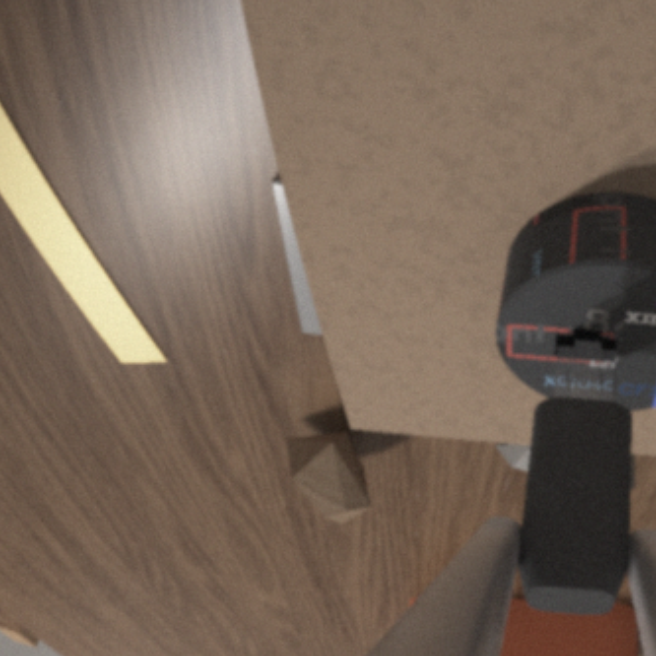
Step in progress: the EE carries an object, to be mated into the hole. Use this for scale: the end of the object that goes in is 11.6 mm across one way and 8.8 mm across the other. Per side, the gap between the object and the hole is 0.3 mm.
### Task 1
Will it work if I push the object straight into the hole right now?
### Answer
Yes. It's lined up and straight, so slide it straight in.
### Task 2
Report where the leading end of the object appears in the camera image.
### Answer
(586, 358)
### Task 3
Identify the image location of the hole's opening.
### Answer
(585, 348)
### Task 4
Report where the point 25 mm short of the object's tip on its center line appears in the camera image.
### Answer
(579, 466)
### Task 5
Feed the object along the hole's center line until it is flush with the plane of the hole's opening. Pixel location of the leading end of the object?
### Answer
(586, 348)
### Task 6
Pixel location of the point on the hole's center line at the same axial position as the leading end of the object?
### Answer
(585, 358)
